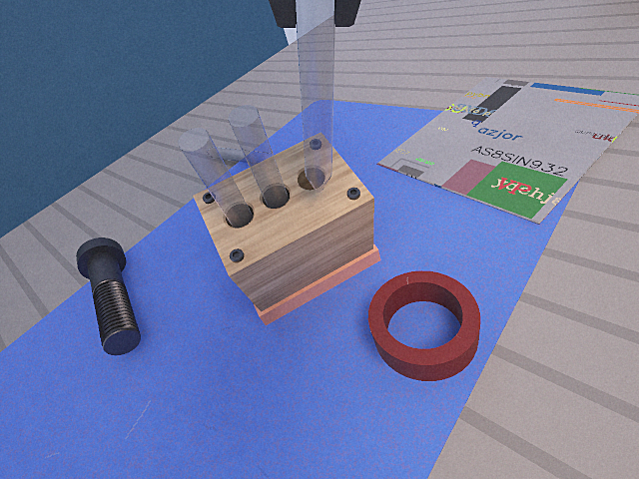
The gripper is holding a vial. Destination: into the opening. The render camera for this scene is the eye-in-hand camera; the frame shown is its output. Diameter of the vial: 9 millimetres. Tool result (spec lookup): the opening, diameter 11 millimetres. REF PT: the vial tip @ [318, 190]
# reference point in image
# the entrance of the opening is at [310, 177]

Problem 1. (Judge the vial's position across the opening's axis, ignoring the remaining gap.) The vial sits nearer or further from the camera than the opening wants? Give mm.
Nearer, 13 mm.

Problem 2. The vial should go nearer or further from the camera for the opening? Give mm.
Further, 13 mm.

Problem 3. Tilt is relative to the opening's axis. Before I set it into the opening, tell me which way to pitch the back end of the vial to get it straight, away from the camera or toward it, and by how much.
Toward the camera by 7°

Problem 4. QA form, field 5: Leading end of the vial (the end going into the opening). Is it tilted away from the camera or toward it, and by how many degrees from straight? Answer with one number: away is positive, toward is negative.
-7°

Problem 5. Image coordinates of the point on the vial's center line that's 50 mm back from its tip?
[316, 43]

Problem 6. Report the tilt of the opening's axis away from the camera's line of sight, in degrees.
40°

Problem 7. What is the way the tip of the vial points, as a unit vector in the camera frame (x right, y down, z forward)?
[0.01, 0.60, 0.80]

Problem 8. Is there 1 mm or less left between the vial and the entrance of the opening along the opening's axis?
No

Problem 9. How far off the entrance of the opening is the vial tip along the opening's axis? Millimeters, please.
7 mm

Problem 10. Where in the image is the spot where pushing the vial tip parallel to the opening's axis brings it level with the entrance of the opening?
[321, 201]

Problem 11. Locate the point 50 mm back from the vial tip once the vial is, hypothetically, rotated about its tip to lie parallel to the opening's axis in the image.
[291, 61]
